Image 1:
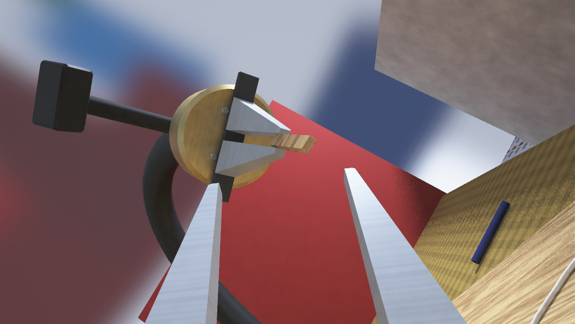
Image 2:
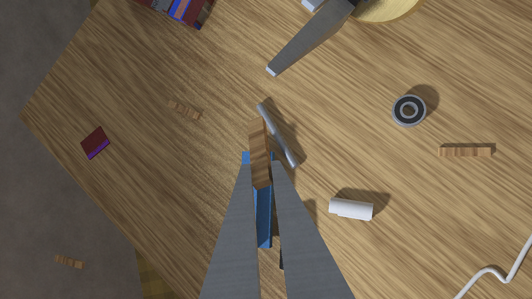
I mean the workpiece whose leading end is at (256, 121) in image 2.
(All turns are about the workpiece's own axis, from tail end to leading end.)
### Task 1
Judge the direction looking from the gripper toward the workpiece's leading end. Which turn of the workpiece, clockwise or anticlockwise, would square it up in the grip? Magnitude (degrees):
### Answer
19.6° clockwise

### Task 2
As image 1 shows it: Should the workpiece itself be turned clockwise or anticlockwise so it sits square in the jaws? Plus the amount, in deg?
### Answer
19.6° anticlockwise
